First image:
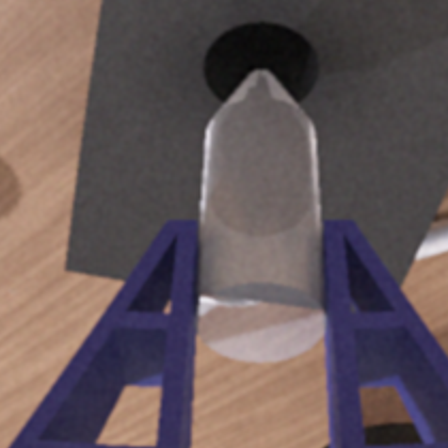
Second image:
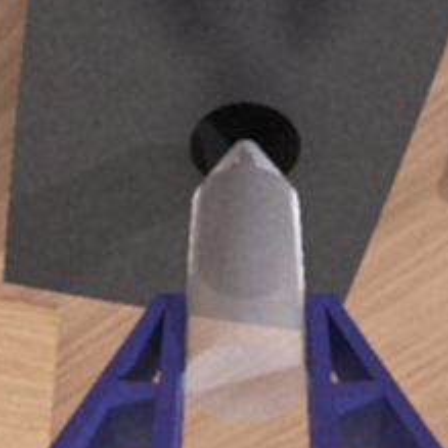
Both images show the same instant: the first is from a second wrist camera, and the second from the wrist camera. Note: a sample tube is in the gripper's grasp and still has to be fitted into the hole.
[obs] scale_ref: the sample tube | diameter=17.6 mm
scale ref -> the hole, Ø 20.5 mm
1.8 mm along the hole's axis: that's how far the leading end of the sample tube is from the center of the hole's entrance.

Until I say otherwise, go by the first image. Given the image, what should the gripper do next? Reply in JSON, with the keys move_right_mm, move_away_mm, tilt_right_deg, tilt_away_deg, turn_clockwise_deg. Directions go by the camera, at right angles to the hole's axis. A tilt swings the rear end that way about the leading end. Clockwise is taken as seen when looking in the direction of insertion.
{"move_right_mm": 0.0, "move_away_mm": -0.9, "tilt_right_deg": 0, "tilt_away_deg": 0, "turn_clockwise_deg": 0}
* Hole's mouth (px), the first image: [261, 69]
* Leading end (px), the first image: [260, 80]
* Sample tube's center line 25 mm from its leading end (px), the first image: [260, 177]
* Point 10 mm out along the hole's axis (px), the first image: [261, 105]
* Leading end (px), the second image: [245, 150]
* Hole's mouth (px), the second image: [245, 147]
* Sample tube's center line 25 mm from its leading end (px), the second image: [245, 243]
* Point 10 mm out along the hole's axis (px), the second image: [245, 182]
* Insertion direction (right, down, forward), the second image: [0.00, -0.50, 0.87]
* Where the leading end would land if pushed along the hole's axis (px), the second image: [245, 144]
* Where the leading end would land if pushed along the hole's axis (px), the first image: [260, 73]
